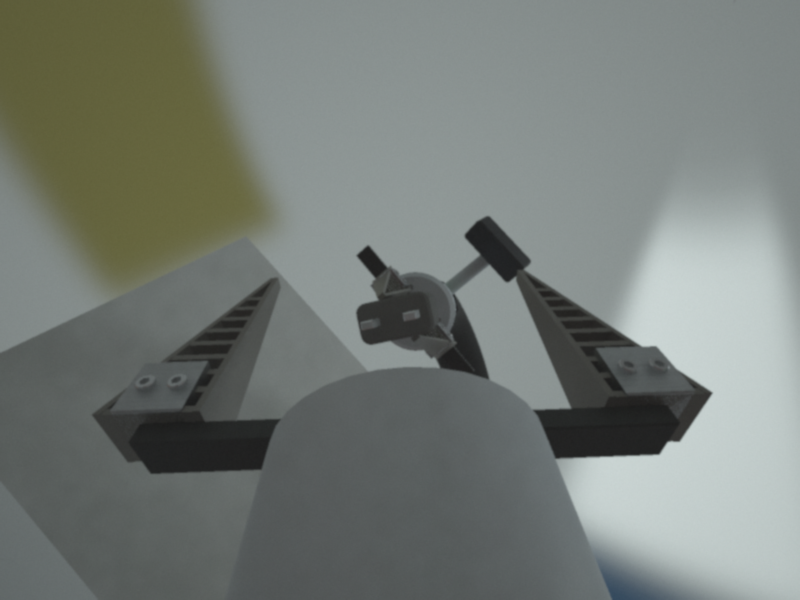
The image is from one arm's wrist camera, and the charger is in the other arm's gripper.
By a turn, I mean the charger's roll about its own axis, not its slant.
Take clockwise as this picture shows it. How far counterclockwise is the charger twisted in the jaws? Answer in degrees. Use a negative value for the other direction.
-28

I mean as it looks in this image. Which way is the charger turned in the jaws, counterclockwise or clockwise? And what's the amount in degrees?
clockwise, 28 degrees

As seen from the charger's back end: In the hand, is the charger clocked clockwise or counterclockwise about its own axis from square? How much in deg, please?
counterclockwise, 28 degrees

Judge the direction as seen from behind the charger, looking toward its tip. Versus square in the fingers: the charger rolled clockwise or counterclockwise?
counterclockwise
